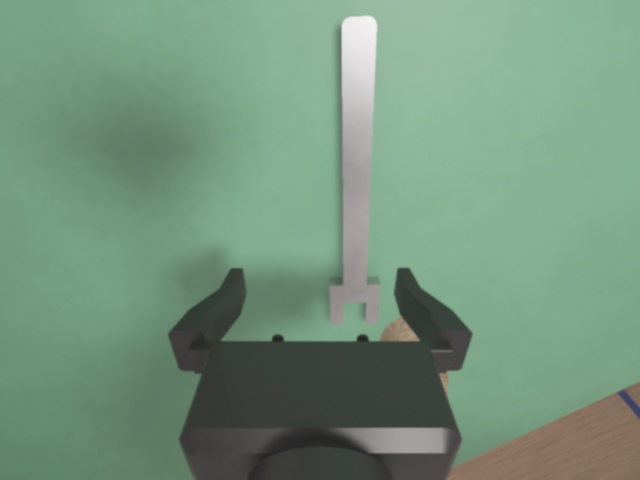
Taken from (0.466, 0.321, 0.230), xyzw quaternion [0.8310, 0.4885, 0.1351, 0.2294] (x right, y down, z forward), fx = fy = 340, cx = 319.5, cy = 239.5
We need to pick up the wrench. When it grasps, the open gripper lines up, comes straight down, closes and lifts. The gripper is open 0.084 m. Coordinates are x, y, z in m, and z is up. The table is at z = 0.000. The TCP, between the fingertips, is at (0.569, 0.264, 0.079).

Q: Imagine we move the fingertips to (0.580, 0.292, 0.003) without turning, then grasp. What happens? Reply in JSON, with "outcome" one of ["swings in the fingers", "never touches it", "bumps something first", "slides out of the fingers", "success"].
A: {"outcome": "success"}

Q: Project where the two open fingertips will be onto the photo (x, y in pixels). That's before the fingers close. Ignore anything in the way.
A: (303, 214) and (415, 214)

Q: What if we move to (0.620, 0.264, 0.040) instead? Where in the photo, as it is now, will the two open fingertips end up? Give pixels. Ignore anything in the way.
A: (295, 296) and (411, 296)

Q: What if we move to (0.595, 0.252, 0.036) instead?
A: (263, 275) and (381, 275)

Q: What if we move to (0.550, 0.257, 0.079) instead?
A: (214, 262) and (369, 262)

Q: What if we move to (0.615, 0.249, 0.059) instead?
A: (271, 319) and (394, 318)
